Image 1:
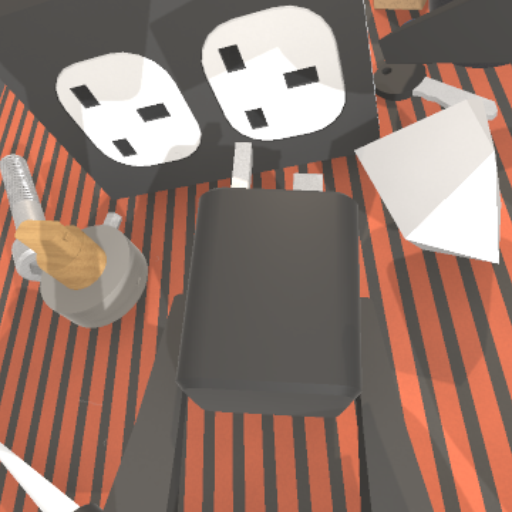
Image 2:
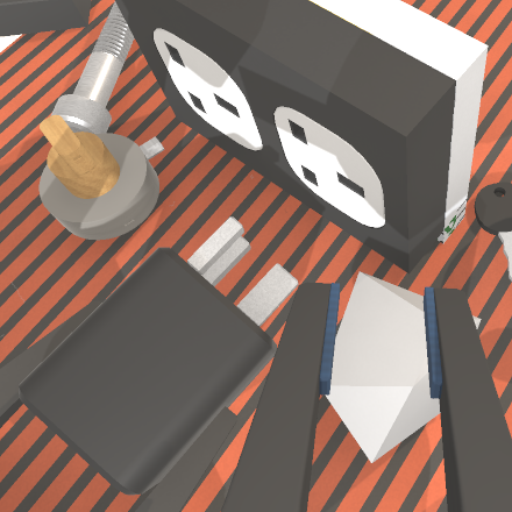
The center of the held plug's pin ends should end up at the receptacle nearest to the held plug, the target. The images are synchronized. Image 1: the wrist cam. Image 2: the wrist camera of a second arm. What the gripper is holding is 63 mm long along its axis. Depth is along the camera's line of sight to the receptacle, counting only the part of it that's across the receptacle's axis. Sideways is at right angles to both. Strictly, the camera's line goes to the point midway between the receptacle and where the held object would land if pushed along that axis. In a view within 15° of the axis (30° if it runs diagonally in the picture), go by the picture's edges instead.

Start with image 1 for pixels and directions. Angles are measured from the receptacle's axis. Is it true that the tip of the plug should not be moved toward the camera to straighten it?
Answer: Yes
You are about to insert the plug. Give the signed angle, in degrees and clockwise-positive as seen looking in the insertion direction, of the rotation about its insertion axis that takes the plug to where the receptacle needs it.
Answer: -16°
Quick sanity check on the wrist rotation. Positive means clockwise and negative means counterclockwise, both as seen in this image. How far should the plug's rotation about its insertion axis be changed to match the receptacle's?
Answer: -16°
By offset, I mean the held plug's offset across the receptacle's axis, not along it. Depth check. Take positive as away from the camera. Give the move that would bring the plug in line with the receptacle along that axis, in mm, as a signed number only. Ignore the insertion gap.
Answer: -8.1
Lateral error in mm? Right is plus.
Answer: 1.8 mm
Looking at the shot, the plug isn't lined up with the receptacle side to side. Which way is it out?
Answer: Right
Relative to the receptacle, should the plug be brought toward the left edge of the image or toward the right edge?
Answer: It should be brought toward the left edge.
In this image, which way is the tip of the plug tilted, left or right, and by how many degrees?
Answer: Right, 2 degrees
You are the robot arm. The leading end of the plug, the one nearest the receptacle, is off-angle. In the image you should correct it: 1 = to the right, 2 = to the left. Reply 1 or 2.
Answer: 2
